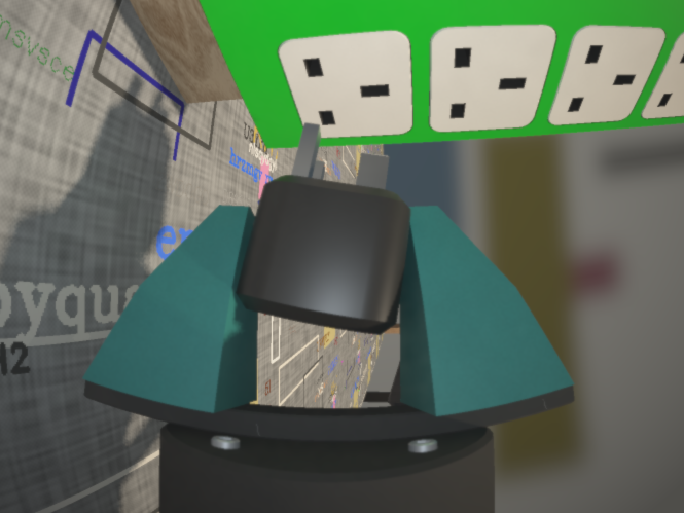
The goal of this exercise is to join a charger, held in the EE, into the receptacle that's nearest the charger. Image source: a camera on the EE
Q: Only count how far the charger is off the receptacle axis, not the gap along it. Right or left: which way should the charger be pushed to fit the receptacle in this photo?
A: It should be pushed to the left.
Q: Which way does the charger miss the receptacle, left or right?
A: right
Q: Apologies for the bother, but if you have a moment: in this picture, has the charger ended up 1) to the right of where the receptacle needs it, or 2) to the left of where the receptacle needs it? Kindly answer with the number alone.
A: 1
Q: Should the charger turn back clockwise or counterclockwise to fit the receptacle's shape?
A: counterclockwise
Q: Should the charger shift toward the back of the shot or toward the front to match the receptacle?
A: Toward the front
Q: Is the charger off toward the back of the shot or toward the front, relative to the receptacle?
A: Toward the back
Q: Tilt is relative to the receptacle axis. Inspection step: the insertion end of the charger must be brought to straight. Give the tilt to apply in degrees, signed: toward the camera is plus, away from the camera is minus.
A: -10°
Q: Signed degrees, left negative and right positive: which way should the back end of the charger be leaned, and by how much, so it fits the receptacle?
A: +6°
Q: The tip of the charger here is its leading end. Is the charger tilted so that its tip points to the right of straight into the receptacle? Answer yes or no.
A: yes
